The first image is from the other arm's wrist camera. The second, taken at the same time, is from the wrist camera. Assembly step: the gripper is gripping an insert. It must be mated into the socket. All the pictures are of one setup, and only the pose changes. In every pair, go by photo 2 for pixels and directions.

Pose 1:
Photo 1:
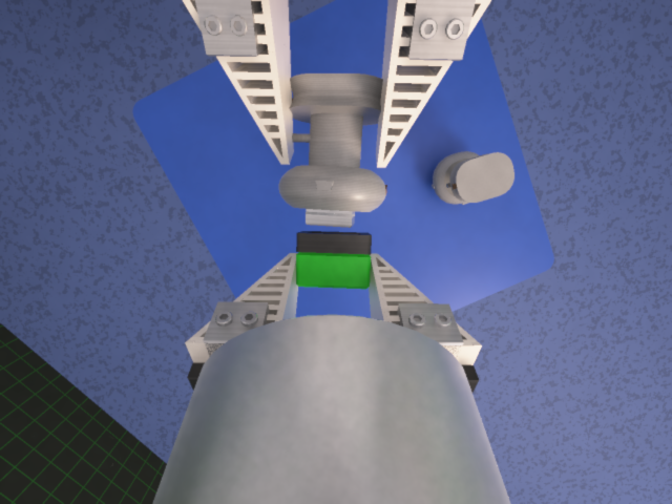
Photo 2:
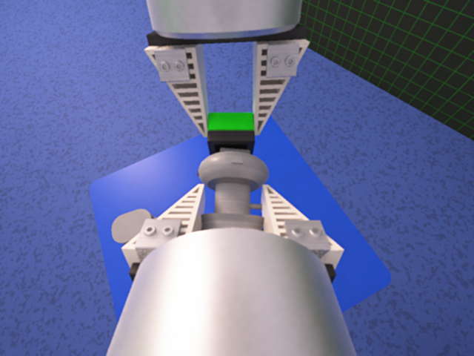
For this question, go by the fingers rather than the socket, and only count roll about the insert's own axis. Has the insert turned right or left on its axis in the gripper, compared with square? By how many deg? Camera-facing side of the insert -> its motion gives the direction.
6.0° right
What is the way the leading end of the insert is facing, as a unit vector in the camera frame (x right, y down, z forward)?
[0.03, -0.92, 0.38]

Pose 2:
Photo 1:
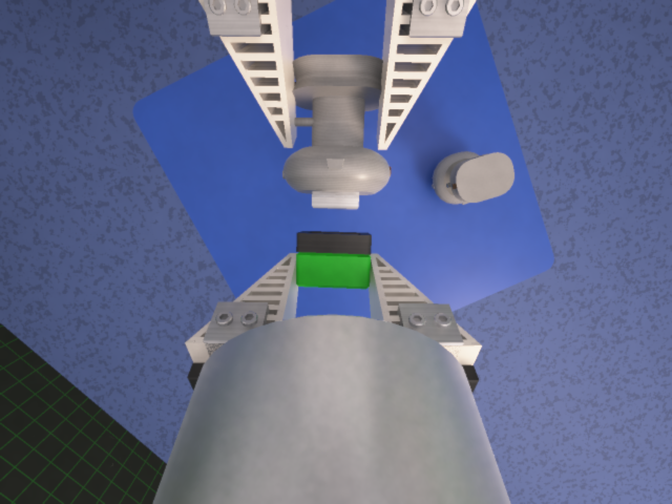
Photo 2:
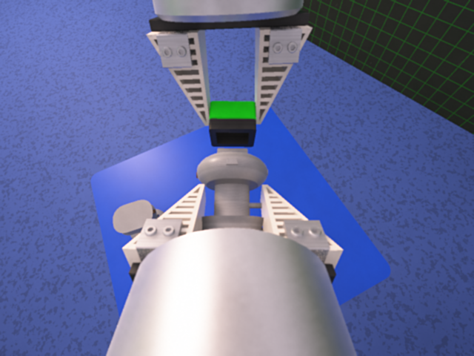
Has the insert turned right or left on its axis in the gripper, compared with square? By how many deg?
0.0°
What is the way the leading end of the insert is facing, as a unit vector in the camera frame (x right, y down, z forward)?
[0.01, -0.94, 0.33]

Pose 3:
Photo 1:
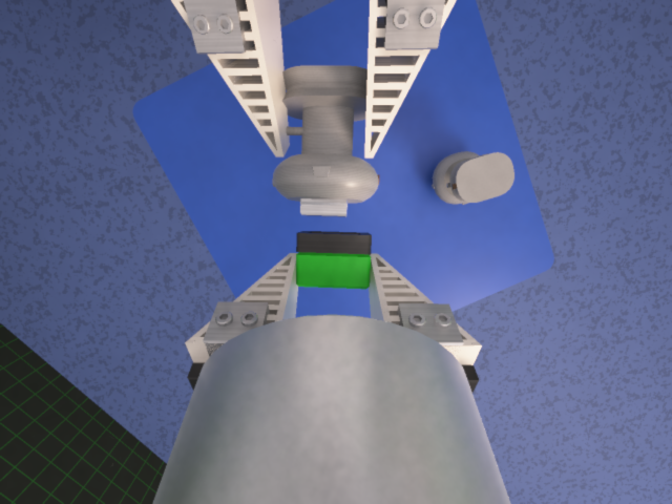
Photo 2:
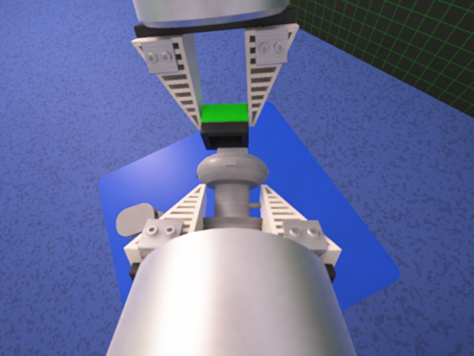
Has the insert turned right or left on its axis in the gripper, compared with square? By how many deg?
1.7° left
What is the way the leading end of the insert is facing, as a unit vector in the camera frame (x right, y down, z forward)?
[0.01, -0.96, 0.29]
